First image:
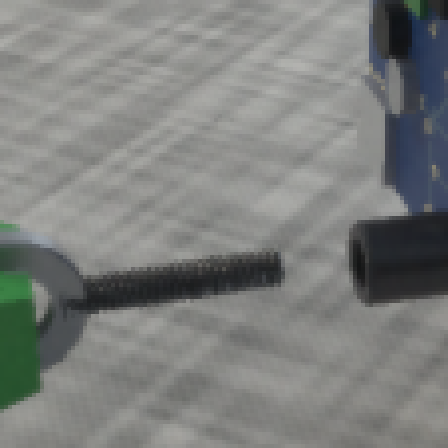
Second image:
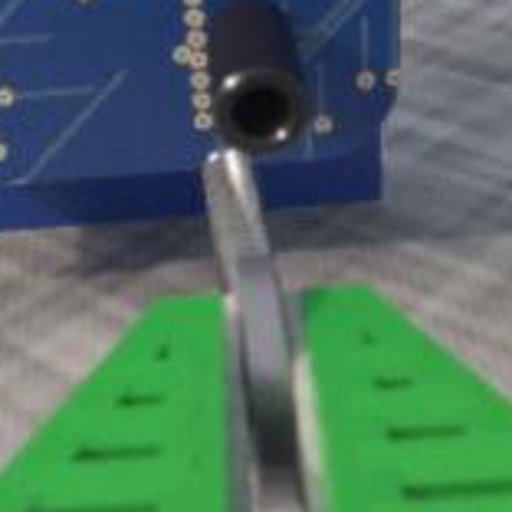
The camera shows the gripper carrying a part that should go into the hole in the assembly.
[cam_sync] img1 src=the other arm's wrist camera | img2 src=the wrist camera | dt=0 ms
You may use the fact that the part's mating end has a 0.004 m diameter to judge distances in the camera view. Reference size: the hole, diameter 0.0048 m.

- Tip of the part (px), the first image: [279, 266]
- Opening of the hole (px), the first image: [358, 264]
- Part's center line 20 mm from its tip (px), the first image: [65, 299]
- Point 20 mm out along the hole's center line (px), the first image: [144, 291]
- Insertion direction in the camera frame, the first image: [0.96, -0.13, 0.26]
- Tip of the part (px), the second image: [228, 170]
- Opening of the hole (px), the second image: [261, 114]
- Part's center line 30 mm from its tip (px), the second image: [274, 431]
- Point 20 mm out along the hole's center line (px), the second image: [283, 248]
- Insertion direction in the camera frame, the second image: [-0.04, -0.42, 0.91]
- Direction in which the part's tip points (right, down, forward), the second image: [-0.08, -0.43, 0.90]
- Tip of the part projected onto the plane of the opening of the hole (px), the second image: [224, 129]
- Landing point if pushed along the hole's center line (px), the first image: [348, 257]

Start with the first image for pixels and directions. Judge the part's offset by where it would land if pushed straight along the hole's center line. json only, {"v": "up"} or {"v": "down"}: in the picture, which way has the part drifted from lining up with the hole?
{"v": "up"}

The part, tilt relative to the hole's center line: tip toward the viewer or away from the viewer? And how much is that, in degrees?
Away, 1°

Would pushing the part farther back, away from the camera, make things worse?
Yes

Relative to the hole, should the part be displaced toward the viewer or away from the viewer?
Toward the viewer

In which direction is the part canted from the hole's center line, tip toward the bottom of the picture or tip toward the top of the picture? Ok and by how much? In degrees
Up, 1°

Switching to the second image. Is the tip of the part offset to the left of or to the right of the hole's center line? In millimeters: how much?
Left, 3.1 mm

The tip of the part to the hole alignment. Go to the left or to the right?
Right
